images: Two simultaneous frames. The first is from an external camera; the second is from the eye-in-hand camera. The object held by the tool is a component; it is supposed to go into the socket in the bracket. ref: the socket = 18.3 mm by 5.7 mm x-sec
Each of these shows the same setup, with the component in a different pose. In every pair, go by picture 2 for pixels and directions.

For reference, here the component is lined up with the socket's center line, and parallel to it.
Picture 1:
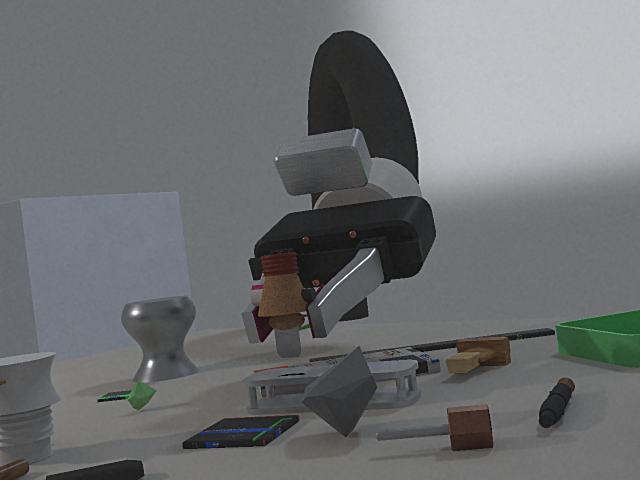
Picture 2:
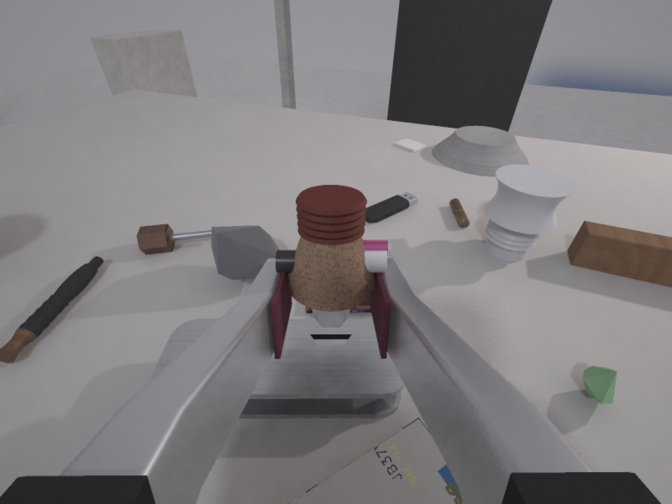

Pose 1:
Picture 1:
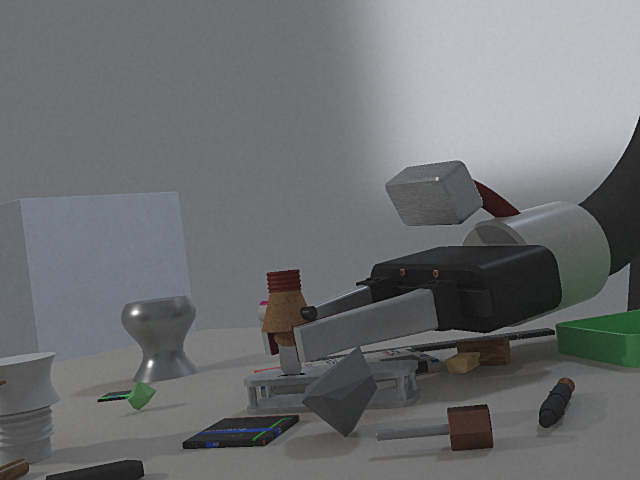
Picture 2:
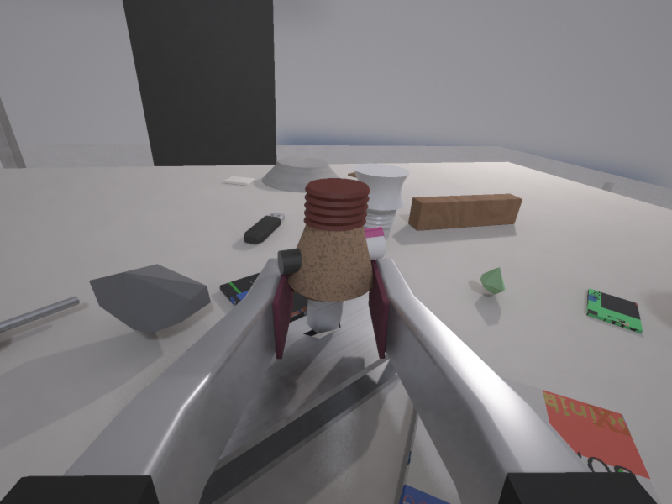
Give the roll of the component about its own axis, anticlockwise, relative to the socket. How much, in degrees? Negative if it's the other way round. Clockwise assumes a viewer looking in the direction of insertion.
-16.1

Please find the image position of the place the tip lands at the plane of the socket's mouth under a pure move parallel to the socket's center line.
(325, 329)

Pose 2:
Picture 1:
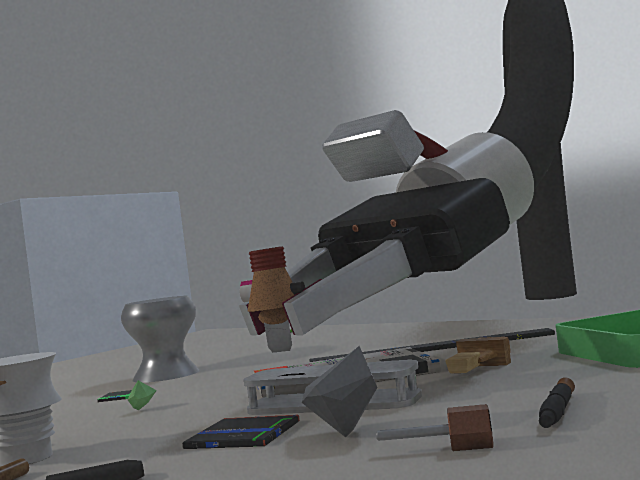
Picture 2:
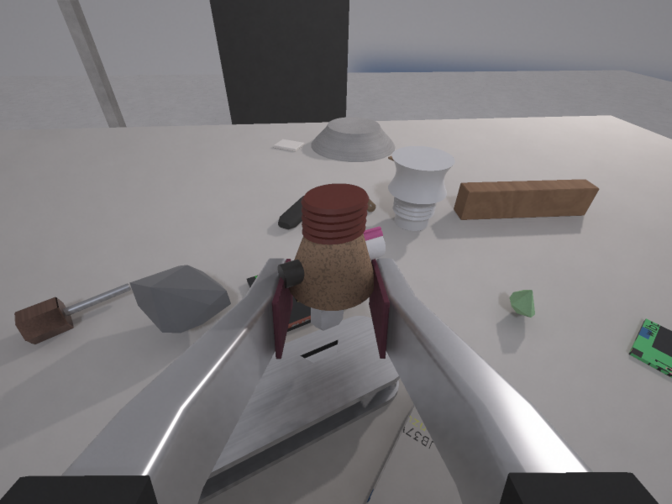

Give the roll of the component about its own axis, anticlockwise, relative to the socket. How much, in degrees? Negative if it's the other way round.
1.1

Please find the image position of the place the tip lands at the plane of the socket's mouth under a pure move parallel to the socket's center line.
(329, 345)

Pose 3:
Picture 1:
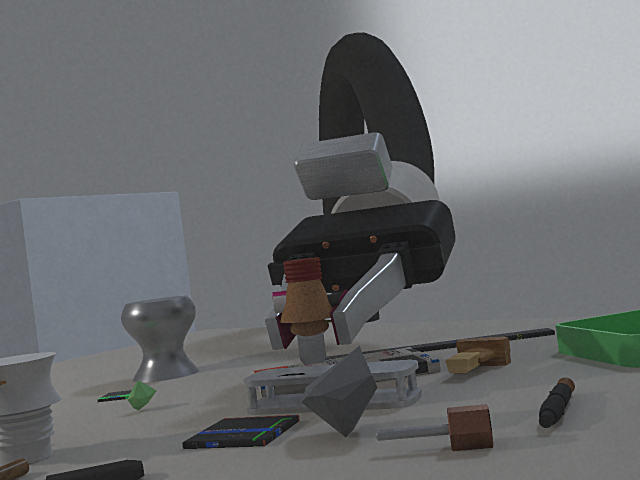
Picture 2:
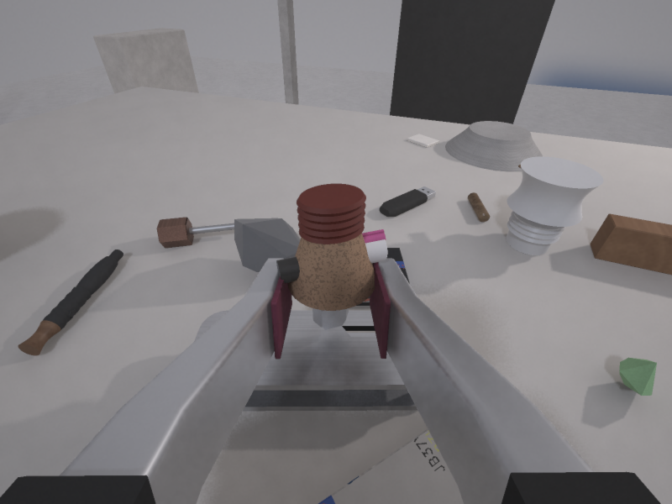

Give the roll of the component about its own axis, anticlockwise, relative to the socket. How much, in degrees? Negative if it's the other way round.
17.8

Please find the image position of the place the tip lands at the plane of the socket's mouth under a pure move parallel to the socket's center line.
(332, 333)
